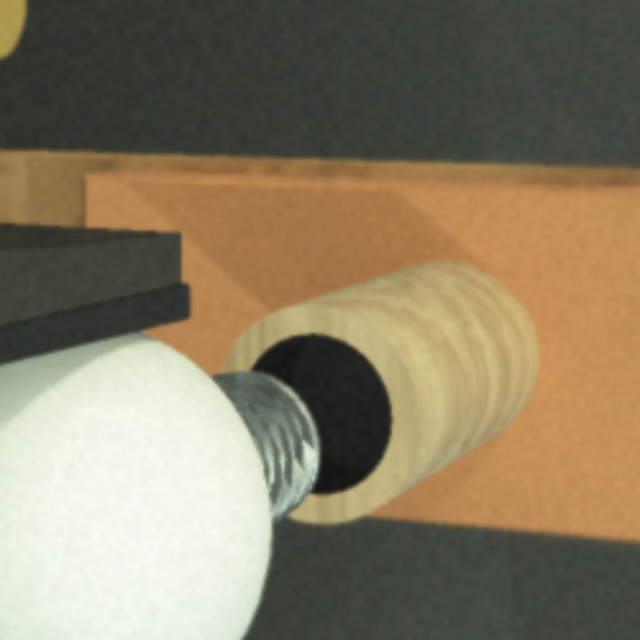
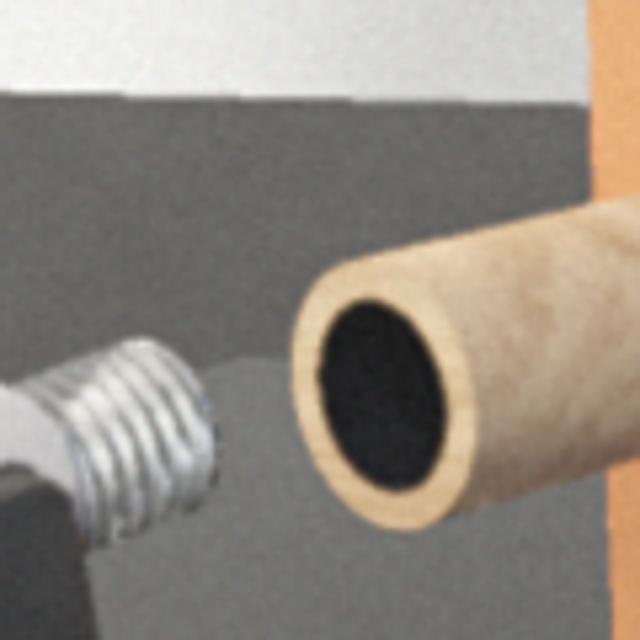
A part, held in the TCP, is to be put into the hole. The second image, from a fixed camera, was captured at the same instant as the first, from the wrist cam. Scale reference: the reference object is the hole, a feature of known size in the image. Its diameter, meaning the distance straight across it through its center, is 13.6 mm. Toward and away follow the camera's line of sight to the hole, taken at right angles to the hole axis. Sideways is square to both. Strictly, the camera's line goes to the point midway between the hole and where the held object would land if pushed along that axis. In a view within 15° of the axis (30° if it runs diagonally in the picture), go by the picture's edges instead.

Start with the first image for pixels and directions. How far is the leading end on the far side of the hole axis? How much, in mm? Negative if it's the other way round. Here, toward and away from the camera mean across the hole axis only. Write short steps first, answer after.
The first image: leading end at [253, 444], hole at [315, 414]
The second image: leading end at [164, 425], hole at [381, 396]
Let g be the gap along the axis, d the offset away from the first image's camera, and s the offset downward in the first image
s ≈ 0.1 mm
In the first image it looks 5.3 mm out along the axis: 0.38 g + 0.92 d = 5.3
In the second image it looks 14.1 mm out along the axis: 0.76 g - 0.12 d - 0.64 s = 14.1
Solving: g = 18.3 mm, d = -1.8 mm
=> -1.8
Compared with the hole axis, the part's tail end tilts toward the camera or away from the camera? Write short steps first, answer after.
If it were straight, the part would be seen about 24° from end-on
It's seen about 29° from end-on
Its tail end leans 29 - 24 = 5° away from the camera, so its leading end points toward the camera
=> away
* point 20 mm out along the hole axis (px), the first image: [224, 456]
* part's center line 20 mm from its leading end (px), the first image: [122, 501]
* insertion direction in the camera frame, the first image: [0.41, 0.00, 0.91]
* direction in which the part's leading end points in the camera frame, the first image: [0.49, -0.03, 0.87]
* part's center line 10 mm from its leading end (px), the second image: [45, 471]
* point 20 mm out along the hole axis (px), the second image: [154, 458]
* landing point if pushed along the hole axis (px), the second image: [372, 370]
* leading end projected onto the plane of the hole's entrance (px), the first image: [334, 406]
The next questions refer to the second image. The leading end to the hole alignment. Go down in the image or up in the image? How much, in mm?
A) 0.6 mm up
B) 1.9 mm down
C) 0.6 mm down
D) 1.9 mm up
B
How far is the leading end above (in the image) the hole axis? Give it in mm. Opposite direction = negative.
1.9
